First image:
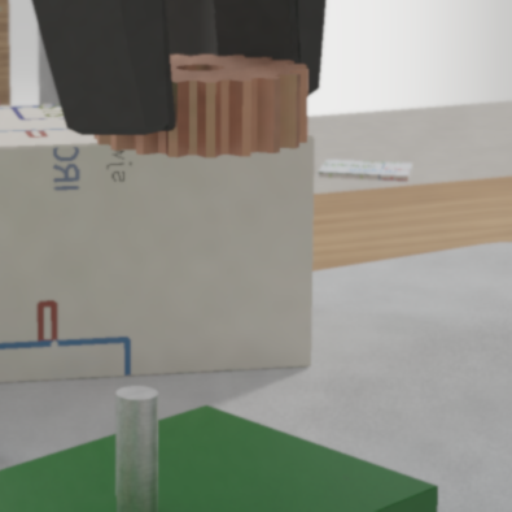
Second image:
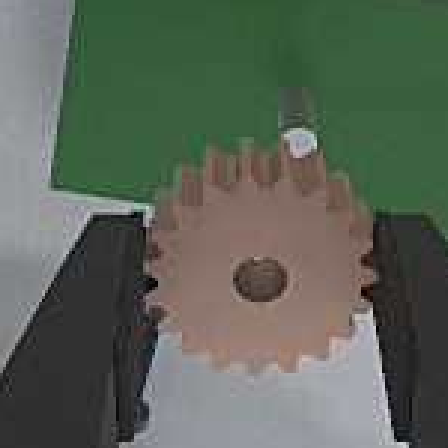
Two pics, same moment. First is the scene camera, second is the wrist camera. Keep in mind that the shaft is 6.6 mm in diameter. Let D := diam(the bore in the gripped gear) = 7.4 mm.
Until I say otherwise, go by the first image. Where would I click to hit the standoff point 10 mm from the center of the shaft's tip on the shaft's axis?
x=136, y=330

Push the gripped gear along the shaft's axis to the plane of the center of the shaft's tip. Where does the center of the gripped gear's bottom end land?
x=199, y=387

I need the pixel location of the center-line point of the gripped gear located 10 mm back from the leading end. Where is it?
x=200, y=73

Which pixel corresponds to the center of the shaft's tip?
x=136, y=392

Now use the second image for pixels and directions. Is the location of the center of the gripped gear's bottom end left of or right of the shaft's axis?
Left

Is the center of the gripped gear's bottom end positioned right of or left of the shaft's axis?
Left

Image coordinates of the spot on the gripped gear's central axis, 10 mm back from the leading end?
x=259, y=276

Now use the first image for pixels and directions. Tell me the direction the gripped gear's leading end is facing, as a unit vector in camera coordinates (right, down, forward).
[0.01, 0.99, 0.16]

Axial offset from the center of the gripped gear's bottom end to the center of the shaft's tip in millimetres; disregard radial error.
39.5 mm

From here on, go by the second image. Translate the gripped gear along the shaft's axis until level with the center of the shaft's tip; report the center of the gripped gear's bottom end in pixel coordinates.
x=253, y=114

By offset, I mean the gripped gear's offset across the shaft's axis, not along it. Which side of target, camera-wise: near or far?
Near.

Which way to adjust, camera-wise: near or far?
Far.

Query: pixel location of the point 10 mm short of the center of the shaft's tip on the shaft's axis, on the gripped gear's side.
x=301, y=172

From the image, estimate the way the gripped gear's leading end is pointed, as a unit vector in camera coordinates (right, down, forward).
[0.00, -0.35, 0.94]

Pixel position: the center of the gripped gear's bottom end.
x=258, y=236

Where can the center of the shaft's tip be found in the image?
x=298, y=144

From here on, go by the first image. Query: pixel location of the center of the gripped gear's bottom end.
x=200, y=138

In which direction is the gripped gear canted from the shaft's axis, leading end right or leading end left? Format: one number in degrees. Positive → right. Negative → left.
0.0
